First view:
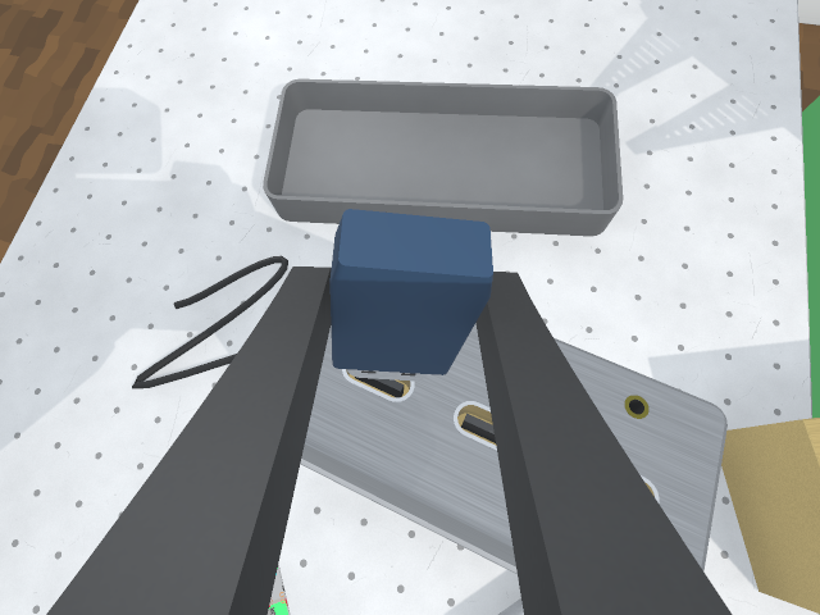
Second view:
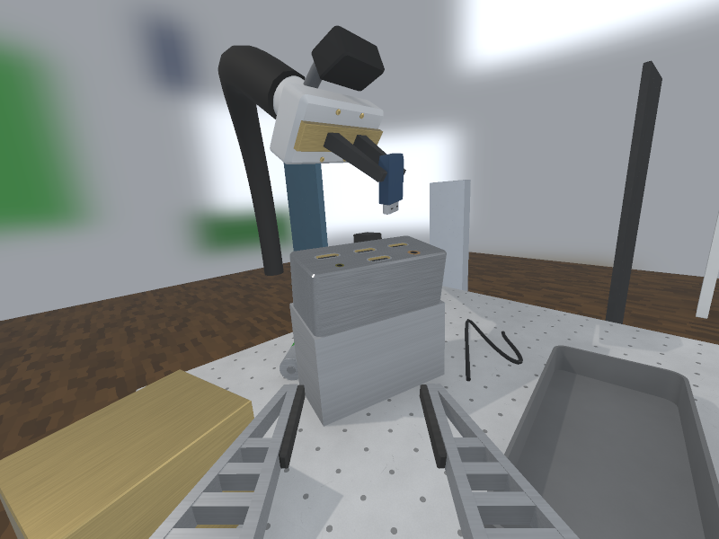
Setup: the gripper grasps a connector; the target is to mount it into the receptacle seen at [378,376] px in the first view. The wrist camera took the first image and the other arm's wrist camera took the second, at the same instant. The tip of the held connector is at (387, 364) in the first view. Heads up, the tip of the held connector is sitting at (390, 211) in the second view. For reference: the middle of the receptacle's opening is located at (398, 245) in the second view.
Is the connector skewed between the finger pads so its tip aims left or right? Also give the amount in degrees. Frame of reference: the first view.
6° left
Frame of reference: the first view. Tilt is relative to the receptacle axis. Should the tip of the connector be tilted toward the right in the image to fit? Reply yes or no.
yes
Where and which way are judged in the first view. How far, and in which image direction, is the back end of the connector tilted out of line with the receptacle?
6° to the right
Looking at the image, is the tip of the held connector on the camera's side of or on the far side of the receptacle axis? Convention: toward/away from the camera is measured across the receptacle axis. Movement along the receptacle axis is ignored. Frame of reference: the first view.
camera's side
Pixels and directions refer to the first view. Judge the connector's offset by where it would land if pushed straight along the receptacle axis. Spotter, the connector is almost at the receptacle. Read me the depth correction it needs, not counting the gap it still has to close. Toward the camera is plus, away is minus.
-8.4 mm
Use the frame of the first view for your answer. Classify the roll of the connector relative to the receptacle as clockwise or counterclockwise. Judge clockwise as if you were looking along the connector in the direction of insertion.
counterclockwise
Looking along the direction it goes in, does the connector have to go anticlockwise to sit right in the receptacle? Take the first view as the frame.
No
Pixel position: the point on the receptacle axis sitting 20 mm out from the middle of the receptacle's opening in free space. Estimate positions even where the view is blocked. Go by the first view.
(375, 351)
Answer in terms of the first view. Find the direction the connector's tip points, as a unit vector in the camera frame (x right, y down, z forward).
[-0.13, 0.47, 0.88]
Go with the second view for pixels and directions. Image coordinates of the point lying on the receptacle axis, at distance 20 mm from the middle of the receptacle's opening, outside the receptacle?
(399, 224)
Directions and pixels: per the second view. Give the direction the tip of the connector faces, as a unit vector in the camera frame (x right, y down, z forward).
[0.04, 0.89, 0.46]
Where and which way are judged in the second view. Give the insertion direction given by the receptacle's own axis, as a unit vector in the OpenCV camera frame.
[-0.02, 0.93, 0.37]
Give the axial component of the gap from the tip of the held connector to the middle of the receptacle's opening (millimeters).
32.0
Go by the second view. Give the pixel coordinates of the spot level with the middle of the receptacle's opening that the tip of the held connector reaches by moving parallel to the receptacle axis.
(388, 244)
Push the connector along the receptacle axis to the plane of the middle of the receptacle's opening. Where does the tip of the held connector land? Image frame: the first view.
(389, 402)
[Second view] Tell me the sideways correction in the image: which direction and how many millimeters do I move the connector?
Right, 8.8 mm
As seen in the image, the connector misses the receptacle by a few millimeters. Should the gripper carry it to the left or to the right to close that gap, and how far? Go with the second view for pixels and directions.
To the right, 8.8 mm
